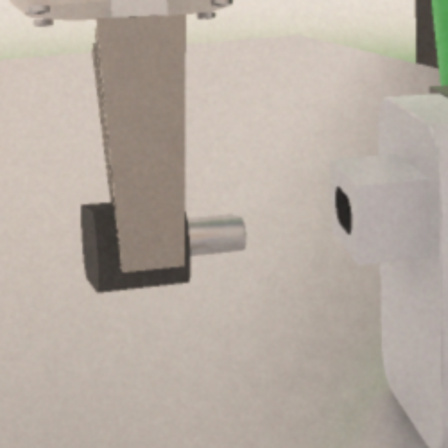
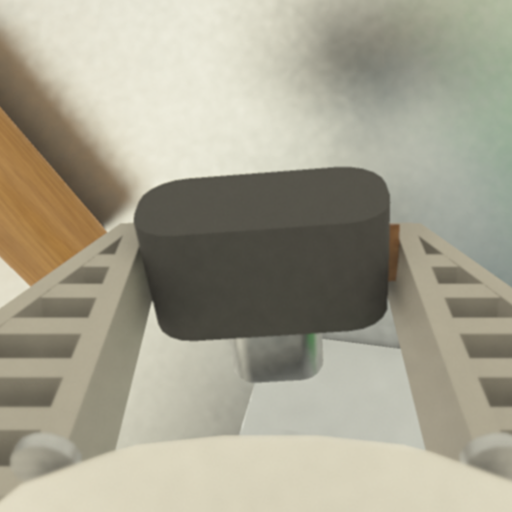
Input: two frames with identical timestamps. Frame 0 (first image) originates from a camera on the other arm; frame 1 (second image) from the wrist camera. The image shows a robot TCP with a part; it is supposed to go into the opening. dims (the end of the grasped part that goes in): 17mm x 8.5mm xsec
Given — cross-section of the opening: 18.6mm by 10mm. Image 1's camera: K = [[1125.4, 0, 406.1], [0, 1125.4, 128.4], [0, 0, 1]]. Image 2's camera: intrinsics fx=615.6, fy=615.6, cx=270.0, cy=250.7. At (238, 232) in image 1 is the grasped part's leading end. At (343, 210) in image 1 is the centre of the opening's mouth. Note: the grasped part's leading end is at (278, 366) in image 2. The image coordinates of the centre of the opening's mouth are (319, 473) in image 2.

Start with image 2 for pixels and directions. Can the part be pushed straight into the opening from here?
Not yet. Tilt the part's back end 5° right, pivoting on its tip. Roll it 11° clockwise, as seen from its back end. Move the part 9 mm right and 1 mm closer to the camera. Then push it straight in.
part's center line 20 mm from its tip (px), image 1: (157, 240)
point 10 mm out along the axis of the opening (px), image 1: (306, 213)
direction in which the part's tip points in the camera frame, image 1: [0.93, -0.06, 0.36]
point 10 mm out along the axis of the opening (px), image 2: (321, 442)
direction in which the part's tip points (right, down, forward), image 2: [0.08, 0.83, 0.55]
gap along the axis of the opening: 29 mm
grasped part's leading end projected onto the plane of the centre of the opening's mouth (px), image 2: (277, 465)
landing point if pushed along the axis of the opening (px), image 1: (351, 221)
